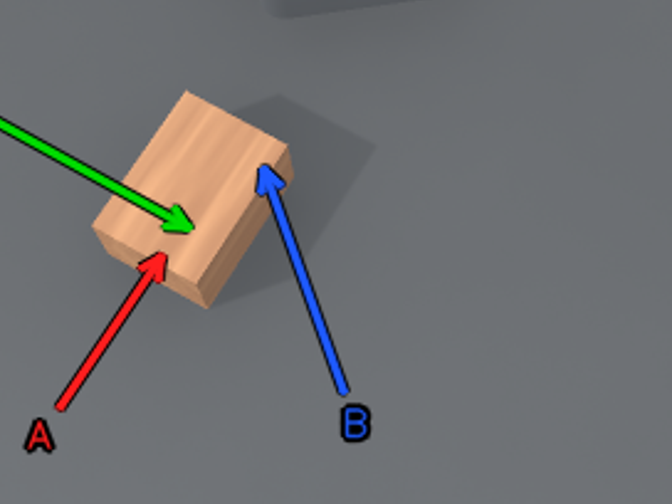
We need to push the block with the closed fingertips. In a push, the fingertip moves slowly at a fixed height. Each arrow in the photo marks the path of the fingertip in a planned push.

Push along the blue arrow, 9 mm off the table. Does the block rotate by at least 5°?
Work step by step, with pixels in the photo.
The push goes from [343, 391] to [264, 169].
In the photo, it goes mostly up.
The center of mass is at [196, 200].
The push's line passes right of the center of mass.
Pushing up, right of the center of mass, turns it counterclockwise.
Answer: Yes.
